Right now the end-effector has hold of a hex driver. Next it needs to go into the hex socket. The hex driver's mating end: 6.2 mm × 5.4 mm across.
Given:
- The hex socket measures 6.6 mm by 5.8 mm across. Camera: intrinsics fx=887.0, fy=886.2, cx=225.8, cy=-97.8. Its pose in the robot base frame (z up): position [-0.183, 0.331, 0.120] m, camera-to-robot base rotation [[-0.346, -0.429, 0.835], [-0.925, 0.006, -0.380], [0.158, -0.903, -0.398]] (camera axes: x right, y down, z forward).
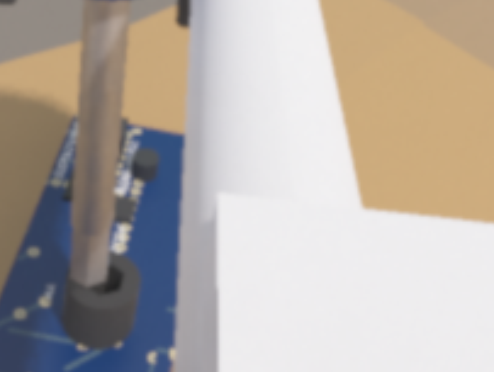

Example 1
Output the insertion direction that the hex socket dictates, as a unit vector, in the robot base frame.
[0.00, 0.00, -1.00]
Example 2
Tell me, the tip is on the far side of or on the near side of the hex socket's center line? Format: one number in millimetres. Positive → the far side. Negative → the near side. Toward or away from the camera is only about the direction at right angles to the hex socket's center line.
+0.3
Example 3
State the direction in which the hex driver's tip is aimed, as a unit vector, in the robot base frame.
[-0.06, -0.03, -1.00]
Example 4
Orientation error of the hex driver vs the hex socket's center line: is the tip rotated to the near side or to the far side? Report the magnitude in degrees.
Near side, 3 degrees
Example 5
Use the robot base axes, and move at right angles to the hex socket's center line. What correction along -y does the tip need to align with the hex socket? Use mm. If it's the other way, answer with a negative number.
+2.1
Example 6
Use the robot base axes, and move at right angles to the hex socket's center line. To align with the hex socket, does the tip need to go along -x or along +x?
-x
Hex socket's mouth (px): (103, 278)
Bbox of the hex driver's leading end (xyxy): [70, 259, 107, 288]
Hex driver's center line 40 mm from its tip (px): (104, 44)
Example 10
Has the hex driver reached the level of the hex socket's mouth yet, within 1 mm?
Yes
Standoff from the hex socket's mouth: 0.3 mm
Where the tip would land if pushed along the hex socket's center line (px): (88, 275)
